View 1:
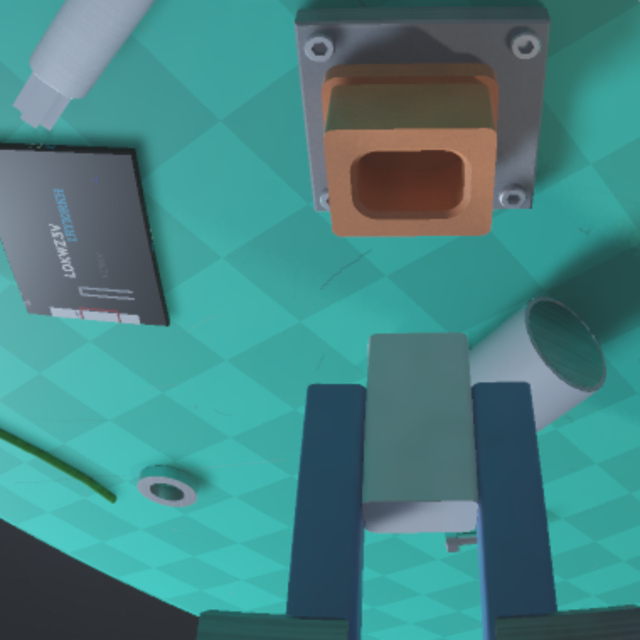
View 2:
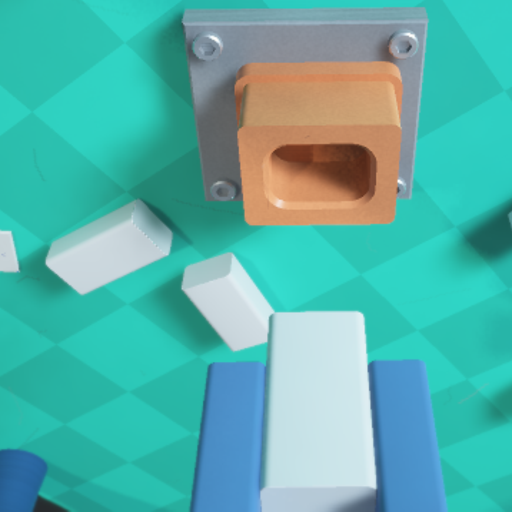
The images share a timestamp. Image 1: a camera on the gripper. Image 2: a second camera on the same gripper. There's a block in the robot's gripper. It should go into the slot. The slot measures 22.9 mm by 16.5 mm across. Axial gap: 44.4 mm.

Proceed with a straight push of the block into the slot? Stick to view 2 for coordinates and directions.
Yes. It's lined up and straight, so slide it straight in.
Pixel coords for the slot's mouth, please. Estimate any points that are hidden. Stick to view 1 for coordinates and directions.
[410, 185]
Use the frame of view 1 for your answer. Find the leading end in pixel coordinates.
[418, 351]
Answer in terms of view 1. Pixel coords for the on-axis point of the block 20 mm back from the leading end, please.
[419, 450]
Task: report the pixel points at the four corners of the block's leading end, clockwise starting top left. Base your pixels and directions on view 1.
[368, 332], [468, 331], [465, 369], [371, 370]
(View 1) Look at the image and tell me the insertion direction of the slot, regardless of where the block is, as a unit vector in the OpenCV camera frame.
[-0.01, -0.62, 0.78]
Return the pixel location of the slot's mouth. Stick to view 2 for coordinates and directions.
[319, 177]
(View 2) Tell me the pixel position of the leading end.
[316, 330]
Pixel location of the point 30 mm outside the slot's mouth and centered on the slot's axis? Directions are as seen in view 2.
[321, 275]
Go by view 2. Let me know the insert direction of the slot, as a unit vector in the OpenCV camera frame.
[-0.01, -0.62, 0.78]
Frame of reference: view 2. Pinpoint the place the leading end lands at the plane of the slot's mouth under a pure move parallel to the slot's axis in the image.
[314, 174]
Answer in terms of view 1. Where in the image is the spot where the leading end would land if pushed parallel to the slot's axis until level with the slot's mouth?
[416, 189]
